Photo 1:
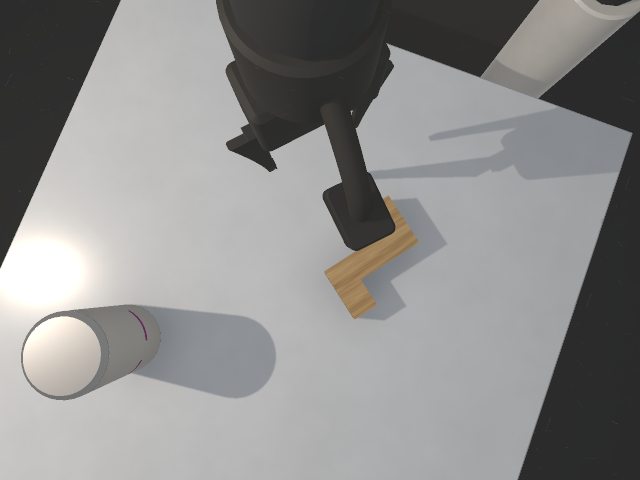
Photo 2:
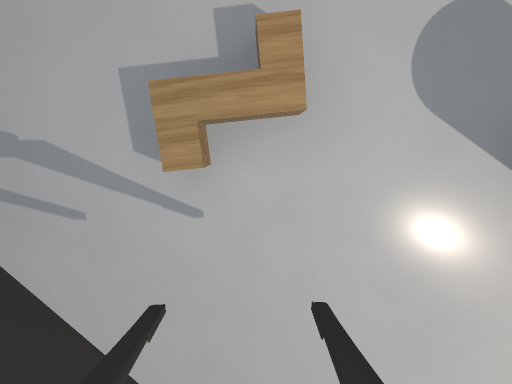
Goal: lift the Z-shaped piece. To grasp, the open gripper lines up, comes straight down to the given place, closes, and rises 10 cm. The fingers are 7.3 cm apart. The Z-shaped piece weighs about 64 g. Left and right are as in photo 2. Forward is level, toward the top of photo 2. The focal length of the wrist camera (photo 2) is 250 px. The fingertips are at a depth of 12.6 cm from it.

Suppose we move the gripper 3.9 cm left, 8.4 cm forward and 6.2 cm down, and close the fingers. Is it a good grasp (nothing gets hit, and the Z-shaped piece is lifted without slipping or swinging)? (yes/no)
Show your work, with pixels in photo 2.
Open fingertips: (132, 139) and (239, 137)
Their height above the table: 0.9 cm
Way in: clear.
The fingers overlap it by 1.9 cm from their tips.
Width at the pads: 2.5 cm
Once gripped, the pads press on it about 5° from head-on.
Weight: about 64 g
Center of mass: (230, 99), 4.0 cm horizontally from the middle of where it's gripped
The pads can hold that.
Answer: yes

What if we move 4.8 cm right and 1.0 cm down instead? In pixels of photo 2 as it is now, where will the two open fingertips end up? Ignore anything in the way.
(261, 295) and (396, 293)
